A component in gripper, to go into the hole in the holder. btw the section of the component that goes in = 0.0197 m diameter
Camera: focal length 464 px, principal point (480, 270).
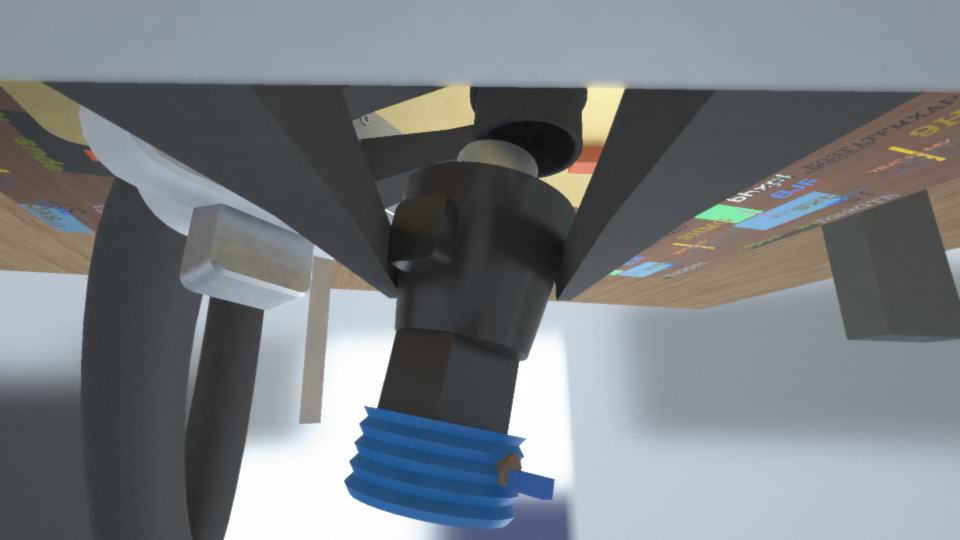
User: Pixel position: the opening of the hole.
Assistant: (526, 151)
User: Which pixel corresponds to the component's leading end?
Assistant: (498, 162)
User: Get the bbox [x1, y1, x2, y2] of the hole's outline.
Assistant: [480, 122, 574, 176]
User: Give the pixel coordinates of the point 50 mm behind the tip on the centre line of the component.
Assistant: (456, 367)
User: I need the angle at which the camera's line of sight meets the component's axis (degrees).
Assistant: 59°
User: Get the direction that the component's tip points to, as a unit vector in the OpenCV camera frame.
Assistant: [0.19, -0.93, 0.31]
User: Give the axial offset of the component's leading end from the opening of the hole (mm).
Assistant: 1 mm
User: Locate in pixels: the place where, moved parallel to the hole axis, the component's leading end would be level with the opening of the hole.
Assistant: (498, 157)
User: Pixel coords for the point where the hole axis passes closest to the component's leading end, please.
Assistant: (526, 156)
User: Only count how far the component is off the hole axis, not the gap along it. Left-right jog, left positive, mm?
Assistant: -7 mm
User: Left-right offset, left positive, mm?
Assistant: 7 mm
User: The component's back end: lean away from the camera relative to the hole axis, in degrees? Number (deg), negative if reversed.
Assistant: 0
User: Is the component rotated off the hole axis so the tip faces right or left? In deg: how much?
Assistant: right, 8°
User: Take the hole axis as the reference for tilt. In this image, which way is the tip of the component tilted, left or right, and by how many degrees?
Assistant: Right, 8 degrees
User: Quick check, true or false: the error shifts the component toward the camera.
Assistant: False
